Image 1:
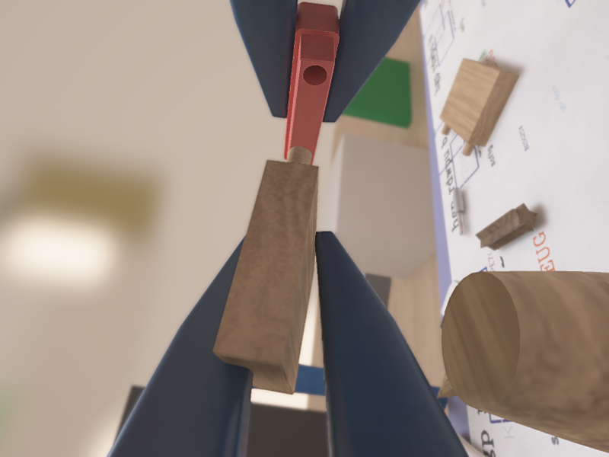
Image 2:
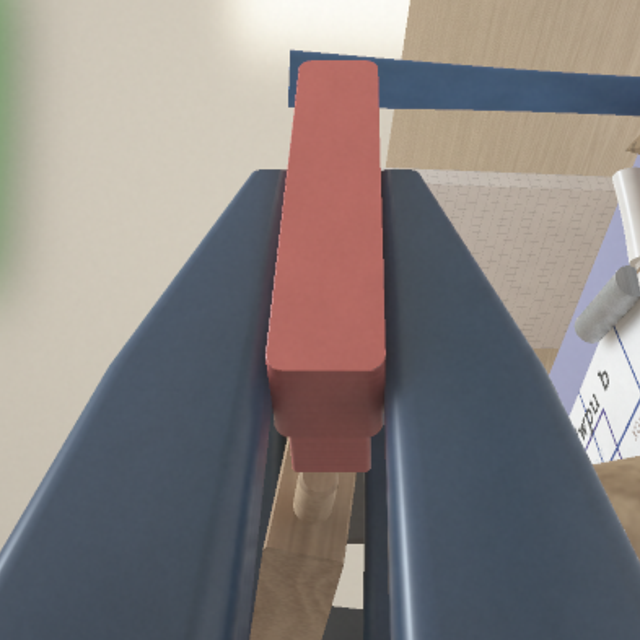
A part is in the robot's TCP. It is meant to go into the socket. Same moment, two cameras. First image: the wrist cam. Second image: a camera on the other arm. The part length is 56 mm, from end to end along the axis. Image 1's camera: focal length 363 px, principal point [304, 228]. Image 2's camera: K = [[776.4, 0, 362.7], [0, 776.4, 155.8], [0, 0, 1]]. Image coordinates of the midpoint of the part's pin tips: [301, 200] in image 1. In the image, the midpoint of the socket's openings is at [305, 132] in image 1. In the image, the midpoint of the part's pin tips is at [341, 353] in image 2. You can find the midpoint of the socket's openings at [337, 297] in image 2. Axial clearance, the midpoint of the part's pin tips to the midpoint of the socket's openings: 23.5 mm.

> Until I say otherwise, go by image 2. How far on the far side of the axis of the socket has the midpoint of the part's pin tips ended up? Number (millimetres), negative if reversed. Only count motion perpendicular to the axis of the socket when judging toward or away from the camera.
7

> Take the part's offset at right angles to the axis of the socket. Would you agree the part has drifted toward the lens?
No

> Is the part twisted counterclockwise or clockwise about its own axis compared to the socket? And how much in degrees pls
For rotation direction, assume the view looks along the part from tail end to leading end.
Counterclockwise, 7°

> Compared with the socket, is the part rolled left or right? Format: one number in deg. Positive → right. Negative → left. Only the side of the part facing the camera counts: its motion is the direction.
-7

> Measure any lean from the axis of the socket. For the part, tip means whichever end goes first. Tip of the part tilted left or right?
Right
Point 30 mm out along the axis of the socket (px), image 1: [303, 207]
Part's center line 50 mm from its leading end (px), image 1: [270, 355]
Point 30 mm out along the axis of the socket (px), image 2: [340, 406]
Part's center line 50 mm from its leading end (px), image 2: [311, 491]
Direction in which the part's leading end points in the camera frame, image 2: [0.15, -0.77, -0.62]
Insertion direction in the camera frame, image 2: [0.00, -0.77, -0.64]
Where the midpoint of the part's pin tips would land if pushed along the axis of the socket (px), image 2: [338, 264]
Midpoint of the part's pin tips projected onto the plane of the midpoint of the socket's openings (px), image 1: [303, 145]

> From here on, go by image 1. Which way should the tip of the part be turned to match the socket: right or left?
Left

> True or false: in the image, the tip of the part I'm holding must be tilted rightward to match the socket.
False
